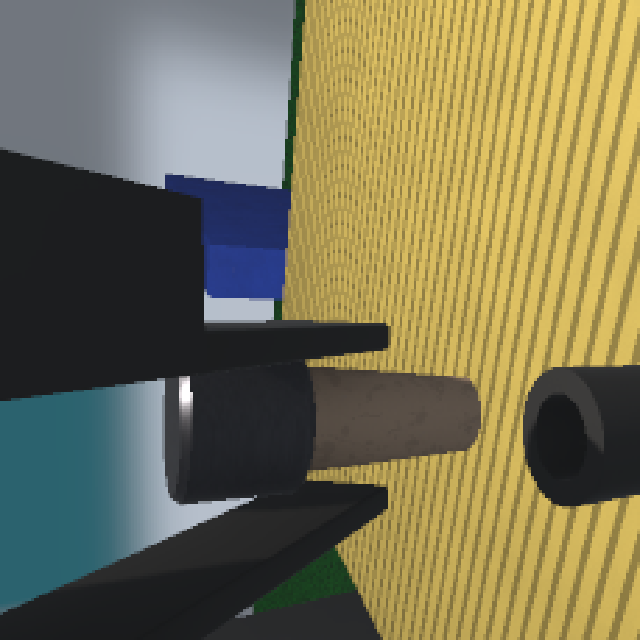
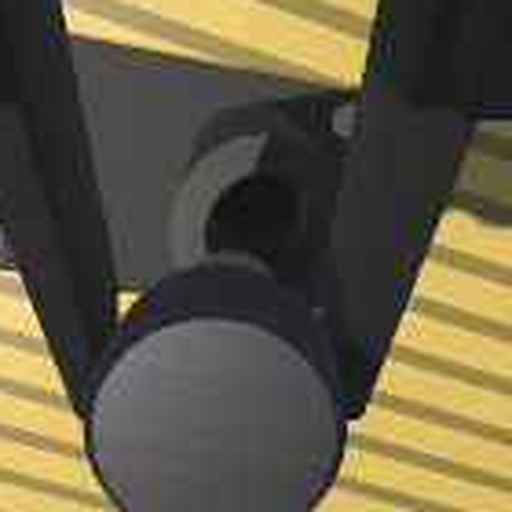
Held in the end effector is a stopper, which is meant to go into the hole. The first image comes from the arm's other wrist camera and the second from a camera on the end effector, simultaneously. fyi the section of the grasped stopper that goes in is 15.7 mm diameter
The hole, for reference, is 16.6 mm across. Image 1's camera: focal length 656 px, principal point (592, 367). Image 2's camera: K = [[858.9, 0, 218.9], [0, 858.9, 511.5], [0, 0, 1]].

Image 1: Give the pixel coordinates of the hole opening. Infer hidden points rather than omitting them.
(559, 437)
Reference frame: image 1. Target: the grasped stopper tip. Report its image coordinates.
(463, 413)
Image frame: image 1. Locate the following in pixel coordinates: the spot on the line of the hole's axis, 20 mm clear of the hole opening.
(462, 447)
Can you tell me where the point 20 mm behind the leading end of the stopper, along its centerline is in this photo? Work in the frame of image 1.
(348, 417)
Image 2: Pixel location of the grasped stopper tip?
(229, 303)
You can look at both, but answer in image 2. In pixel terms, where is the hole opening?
(263, 235)
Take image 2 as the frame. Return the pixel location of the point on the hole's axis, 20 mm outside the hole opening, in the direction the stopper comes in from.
(270, 267)
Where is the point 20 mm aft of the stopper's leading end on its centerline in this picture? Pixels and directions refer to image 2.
(223, 351)
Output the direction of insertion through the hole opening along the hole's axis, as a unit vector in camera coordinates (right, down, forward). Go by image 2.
[0.00, -0.47, 0.88]
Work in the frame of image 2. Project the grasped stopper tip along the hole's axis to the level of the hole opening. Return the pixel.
(228, 272)
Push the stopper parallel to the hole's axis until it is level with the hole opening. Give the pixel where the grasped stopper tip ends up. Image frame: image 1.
(545, 407)
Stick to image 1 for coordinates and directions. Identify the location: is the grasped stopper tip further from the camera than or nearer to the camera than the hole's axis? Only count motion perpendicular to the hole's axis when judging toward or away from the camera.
Further
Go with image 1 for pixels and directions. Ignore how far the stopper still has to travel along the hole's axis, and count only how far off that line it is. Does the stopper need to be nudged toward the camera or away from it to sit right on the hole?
Toward it
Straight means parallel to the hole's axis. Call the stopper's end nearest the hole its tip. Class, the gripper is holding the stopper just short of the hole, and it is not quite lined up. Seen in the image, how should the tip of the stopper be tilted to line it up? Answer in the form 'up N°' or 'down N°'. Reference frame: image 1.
up 2°
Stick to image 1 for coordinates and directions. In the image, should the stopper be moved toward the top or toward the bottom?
Bottom
